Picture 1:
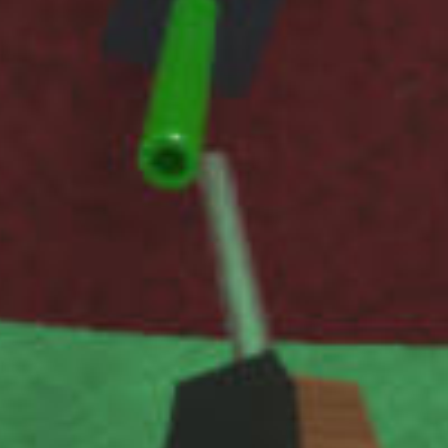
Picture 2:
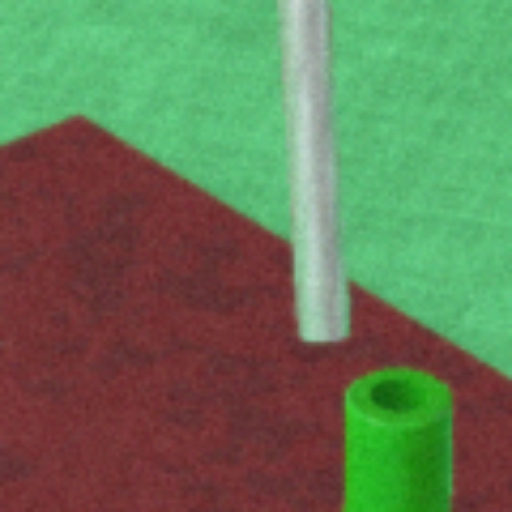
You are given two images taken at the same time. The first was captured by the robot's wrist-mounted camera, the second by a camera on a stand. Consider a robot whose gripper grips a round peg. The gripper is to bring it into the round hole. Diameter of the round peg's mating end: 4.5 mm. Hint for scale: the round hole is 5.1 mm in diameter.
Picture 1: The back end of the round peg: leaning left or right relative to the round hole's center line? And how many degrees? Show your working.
Leading end at [213, 163]
30 mm back along its center line: [241, 298]
If it were straight, that would be at [203, 288]
The difference has a component of 38.9 px right
At about 8.51 px/mm, that's 38.9 / 8.51 = 4.6 mm
Its back end leans asin(4.6 / 30) = 9° that way, so its leading end points left
=> 9 deg right
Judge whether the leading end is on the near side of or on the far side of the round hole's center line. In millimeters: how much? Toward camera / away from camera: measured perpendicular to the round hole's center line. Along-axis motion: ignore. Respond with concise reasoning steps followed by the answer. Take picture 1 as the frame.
Picture 1: leading end at [213, 163], round hole at [169, 163]
Picture 2: leading end at [324, 334], round hole at [399, 395]
Let g be the gap along the axis, d the offset away from picture 1's camera, and s the offset to the right in picture 1
s ≈ 6.3 mm
In picture 1 it looks -1.0 mm out along the axis: 0.5 g + 0.86 d - 0.04 s = -1.0
In picture 2 it looks 5.2 mm out along the axis: 0.84 g + 0.33 d + 0.43 s = 5.2
Solving: g = 4.3 mm, d = -3.4 mm
=> 3.4 mm to the near side
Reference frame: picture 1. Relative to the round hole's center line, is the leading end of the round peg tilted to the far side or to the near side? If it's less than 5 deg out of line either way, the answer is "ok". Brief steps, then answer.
If it were straight, the round peg would be seen about 30° from end-on
It's seen about 33° from end-on
Its back end leans 33 - 30 = 3° to the far side, so its leading end points to the near side
=> ok
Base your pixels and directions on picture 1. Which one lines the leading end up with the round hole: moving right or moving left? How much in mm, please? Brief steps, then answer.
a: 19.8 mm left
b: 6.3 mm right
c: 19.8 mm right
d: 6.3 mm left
Leading end at [213, 163], round hole at [169, 163]
Gap along the axis ≈ 4.2 mm
Pushed straight in, it lands at [214, 149]
Its miss has a component of 43.0 px right
Scale that way ≈ 6.78 px/mm
Offset = 43.0 / 6.78 = 6.3 mm
=> d
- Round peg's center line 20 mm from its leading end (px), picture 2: [311, 119]
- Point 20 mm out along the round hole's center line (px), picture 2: [401, 196]
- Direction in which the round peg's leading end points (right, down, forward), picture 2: [0.08, 0.93, 0.37]
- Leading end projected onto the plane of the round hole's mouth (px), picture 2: [324, 375]
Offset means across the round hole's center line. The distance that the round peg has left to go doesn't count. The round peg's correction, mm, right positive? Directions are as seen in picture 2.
6.4 mm
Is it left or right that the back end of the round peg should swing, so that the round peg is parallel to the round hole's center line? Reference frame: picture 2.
Right
